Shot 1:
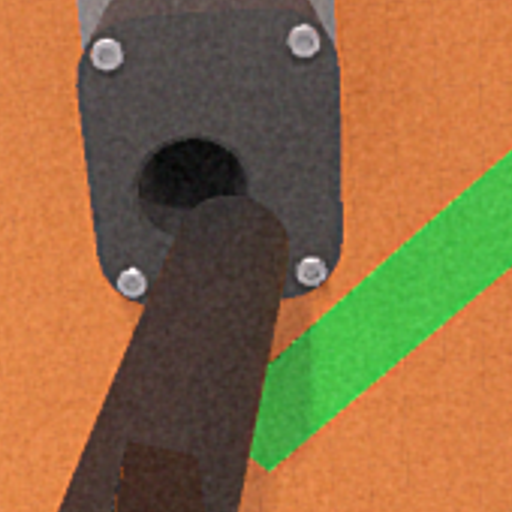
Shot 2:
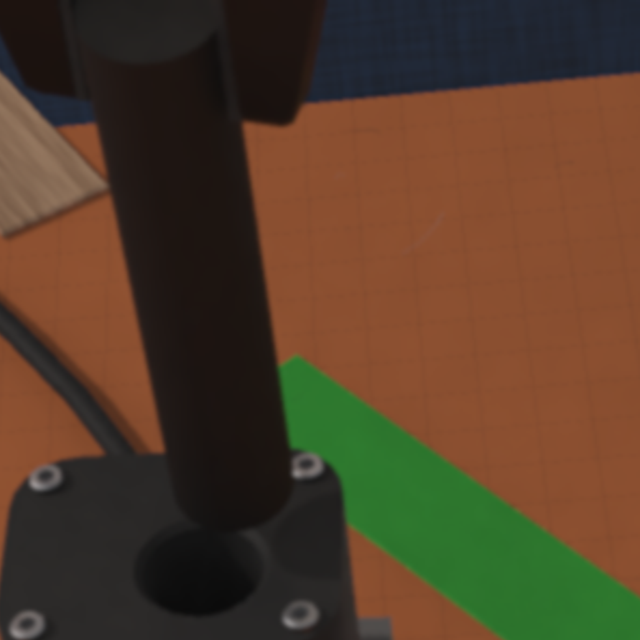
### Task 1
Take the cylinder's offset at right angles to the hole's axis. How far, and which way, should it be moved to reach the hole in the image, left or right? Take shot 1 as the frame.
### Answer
6.1 mm left
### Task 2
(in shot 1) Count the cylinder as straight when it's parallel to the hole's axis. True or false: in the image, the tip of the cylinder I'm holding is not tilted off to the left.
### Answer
True
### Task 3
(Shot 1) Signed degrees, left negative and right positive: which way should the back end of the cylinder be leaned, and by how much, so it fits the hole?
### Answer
+9°
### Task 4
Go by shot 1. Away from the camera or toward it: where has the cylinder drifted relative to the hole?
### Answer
Away from it
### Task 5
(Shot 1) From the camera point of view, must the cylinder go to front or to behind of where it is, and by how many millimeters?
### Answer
To front, 5.3 mm
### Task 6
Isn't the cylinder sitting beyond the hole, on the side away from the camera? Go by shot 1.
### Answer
Yes
